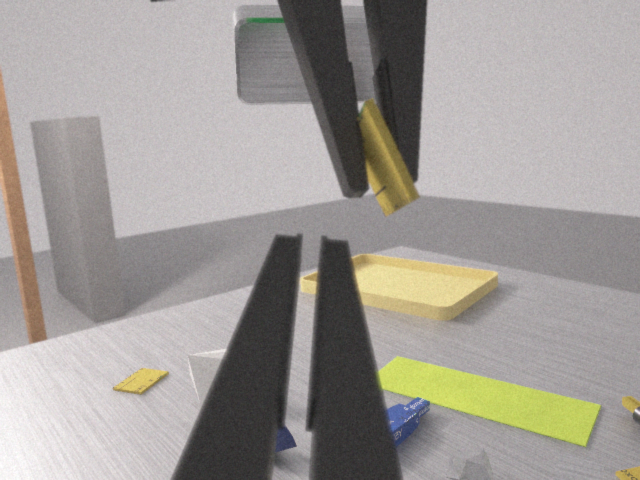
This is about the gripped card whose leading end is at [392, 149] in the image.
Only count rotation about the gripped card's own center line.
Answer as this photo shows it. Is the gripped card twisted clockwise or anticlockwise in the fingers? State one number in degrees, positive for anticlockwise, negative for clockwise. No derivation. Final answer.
18
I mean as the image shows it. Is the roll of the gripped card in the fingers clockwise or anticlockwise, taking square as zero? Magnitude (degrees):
Anticlockwise, 18°
